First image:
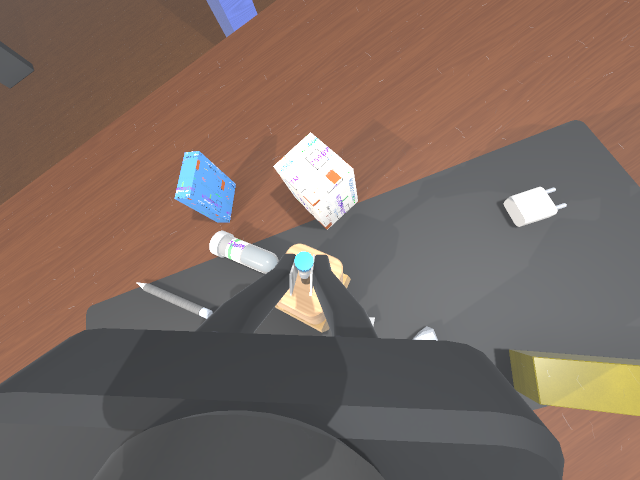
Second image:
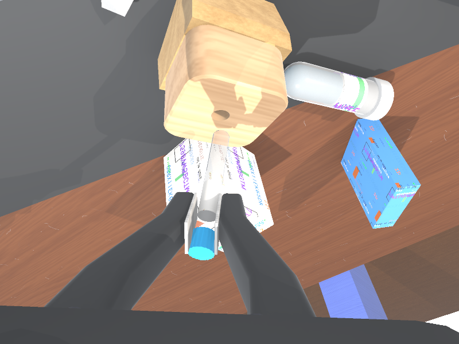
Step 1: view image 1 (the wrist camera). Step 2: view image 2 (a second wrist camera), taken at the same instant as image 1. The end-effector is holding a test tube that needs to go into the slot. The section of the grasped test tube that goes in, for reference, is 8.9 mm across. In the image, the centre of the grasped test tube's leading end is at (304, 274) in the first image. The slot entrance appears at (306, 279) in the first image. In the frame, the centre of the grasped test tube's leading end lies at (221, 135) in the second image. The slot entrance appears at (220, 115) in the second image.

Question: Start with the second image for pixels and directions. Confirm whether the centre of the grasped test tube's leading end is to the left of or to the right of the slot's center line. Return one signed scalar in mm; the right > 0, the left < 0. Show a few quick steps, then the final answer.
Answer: Leading end at (221, 135), slot at (220, 115)
Gap along the axis ≈ 13.0 mm
Pushed straight in, it lands at (220, 115)
Its miss has a component of 0.2 px to the right
Scale that way ≈ 1.82 px/mm
Offset = 0.2 / 1.82 = 0.1 mm
Final answer: +0.1

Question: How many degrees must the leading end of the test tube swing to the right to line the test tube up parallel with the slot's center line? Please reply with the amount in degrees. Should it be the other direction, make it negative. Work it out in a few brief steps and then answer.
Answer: Leading end at (221, 135)
50 mm back along its center line: (208, 212)
If it were straight, that would be at (224, 225)
The difference has a component of 15.8 px to the left
At about 2.18 px/mm, that's 15.8 / 2.18 = 7.2 mm
Its back end leans asin(7.2 / 50) = 8° that way, so its leading end points to the right
Final answer: -8

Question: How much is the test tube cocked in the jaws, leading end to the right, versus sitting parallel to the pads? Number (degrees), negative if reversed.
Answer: +4

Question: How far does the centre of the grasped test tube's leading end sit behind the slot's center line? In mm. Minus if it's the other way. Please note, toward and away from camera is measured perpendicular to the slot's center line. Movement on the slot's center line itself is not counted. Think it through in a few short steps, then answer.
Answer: The second image: leading end at (221, 135), slot at (220, 115)
The first image: leading end at (304, 274), slot at (306, 279)
Let g be the gap along the axis, d the offset away from the second image's camera, and s the offset to the right in the second image
s ≈ 0.1 mm
In the second image it looks 10.5 mm out along the axis: 0.83 g + 0.56 d = 10.5
In the first image it looks 4.7 mm out along the axis: 0.38 g + 0.86 d + 0.35 s = 4.7
Solving: g = 12.8 mm, d = -0.2 mm
Final answer: -0.2

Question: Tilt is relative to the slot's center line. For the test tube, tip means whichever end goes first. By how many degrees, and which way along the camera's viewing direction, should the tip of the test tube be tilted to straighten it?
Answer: 16° toward the camera

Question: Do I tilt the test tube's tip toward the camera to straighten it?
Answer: Yes.
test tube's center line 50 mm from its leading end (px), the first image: (304, 265)
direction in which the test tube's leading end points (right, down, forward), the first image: [-0.06, 0.24, 0.97]
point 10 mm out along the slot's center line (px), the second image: (221, 131)
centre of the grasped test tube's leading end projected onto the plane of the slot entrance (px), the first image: (306, 279)
